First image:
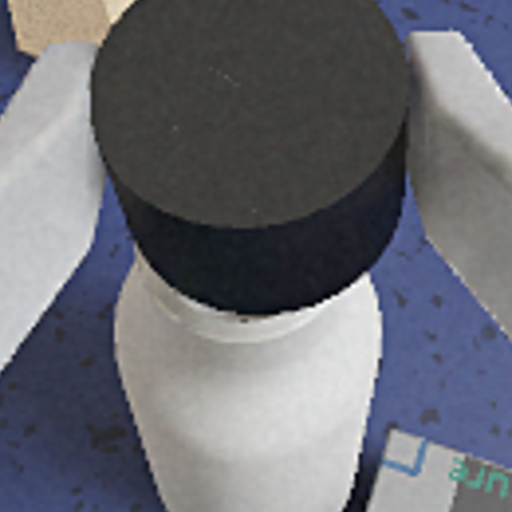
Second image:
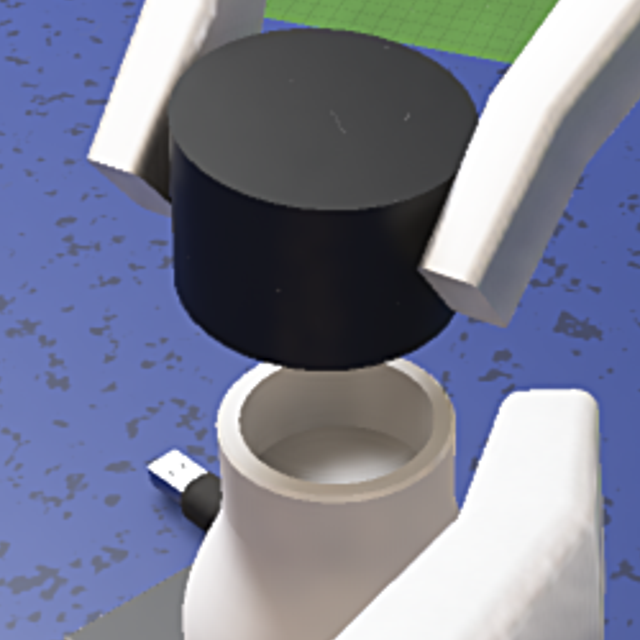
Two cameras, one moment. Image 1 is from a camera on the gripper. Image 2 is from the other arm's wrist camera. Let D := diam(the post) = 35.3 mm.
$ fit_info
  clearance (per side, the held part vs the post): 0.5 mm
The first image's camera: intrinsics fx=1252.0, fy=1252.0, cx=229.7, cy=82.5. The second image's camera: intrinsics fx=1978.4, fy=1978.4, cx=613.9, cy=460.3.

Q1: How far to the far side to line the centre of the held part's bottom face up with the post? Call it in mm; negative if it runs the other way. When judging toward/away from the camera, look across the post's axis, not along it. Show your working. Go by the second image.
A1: The second image: lower end at (320, 275), post at (337, 417)
The first image: lower end at (263, 184), post at (242, 237)
Let g be the gap along the axis, d the offset away from the second image's camera, and s the offset to the right in the second image
s ≈ -1.8 mm
In the second image it looks 20.2 mm out along the axis: 0.75 g + 0.66 d = 20.2
In the first image it looks 7.4 mm out along the axis: 0.41 g - 0.8 d - 0.44 s = 7.4
Solving: g = 23.6 mm, d = 3.8 mm
Final answer: -3.8
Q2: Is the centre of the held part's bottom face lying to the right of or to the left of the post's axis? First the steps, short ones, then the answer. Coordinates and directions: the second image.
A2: Lower end at (320, 275), post at (337, 417)
Gap along the axis ≈ 23.4 mm
Pushed straight on, it lands at (324, 401)
Its miss has a component of 12.5 px left
Scale that way ≈ 6.77 px/mm
Offset = 12.5 / 6.77 = 1.8 mm
Final answer: left
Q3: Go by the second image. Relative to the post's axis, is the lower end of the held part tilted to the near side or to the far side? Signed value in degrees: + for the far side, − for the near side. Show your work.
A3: If it were straight, the held part would be seen about 53° from end-on
It's seen about 50° from end-on
Its rear end leans 53 - 50 = 3° to the near side, so its lower end points to the far side
Final answer: +3
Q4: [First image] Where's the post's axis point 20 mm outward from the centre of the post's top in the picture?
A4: (239, 181)
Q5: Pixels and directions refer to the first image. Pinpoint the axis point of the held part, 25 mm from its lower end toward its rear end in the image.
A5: (248, 93)
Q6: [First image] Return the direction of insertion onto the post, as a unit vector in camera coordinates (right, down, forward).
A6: [0.03, 0.52, 0.85]
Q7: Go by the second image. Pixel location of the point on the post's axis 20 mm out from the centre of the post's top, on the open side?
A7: (334, 311)
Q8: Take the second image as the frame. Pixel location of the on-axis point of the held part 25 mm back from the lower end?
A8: (324, 131)
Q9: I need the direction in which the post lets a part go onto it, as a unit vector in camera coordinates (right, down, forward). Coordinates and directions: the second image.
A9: [-0.07, 0.74, 0.67]
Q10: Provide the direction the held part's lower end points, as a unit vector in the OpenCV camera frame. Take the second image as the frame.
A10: [-0.13, 0.70, 0.70]
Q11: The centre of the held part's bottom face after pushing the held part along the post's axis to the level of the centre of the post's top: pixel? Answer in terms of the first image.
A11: (264, 250)
